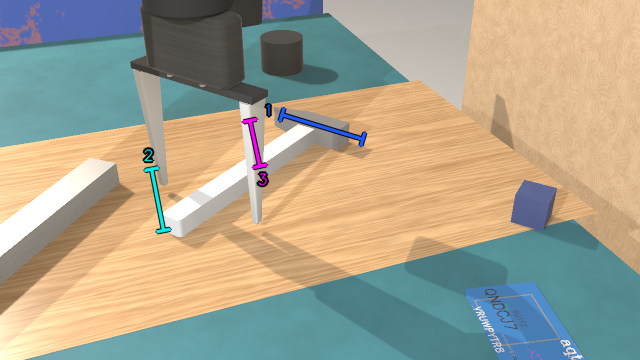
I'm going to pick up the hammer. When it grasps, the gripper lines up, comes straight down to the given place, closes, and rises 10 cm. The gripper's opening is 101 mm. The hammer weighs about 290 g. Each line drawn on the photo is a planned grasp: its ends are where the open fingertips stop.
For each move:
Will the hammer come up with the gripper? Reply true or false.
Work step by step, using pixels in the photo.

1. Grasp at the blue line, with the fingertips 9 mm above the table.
Open fingertips: [281, 114] and [362, 139]
Way in: clear.
The fingers overlap it by 13 mm from their tips.
They meet a corner or a slope.
That's too steep for friction to hold.
Answer: false
